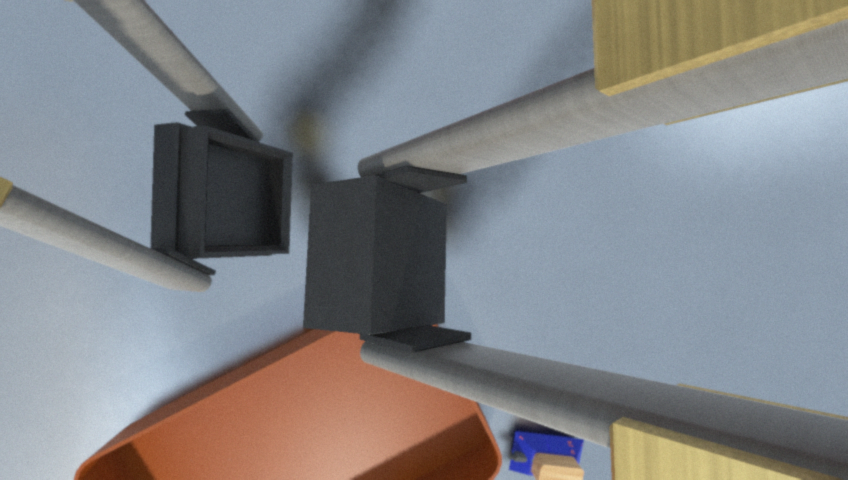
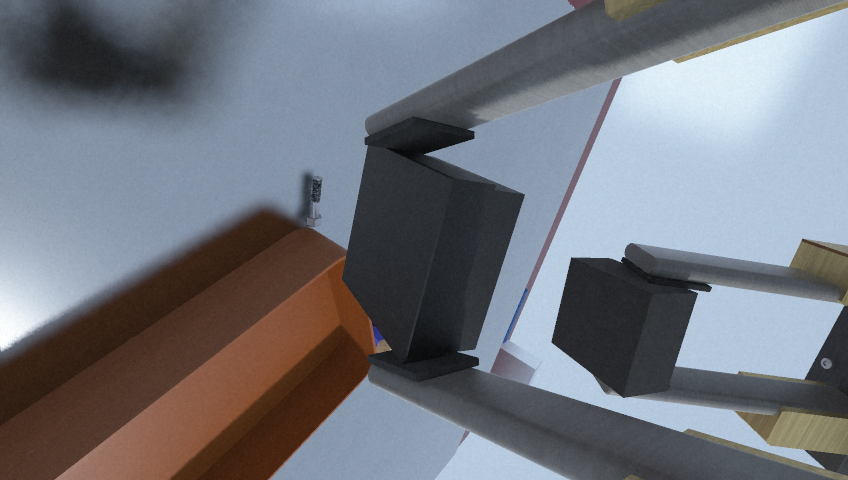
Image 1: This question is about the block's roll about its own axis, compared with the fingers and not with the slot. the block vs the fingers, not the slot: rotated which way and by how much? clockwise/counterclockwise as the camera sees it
clockwise, 5°
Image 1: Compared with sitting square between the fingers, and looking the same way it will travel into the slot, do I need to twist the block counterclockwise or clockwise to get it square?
counterclockwise
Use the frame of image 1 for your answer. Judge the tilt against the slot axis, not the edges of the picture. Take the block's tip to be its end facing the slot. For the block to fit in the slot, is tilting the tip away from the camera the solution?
No
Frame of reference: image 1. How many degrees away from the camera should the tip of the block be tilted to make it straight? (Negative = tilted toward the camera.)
-9°
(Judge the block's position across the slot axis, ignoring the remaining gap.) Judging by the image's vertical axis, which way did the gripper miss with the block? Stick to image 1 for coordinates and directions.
Down
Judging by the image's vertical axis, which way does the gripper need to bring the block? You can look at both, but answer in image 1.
Up
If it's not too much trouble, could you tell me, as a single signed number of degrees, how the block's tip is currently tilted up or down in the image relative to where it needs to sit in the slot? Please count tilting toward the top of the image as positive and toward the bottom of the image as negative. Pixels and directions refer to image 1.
-4°
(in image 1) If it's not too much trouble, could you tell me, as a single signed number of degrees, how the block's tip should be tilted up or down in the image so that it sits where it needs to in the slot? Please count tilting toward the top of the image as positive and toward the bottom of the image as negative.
+4°
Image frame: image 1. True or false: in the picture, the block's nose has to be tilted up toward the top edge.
True
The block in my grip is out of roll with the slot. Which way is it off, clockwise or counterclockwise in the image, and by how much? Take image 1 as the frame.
Clockwise, by 6°.
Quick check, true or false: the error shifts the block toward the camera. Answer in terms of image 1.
True
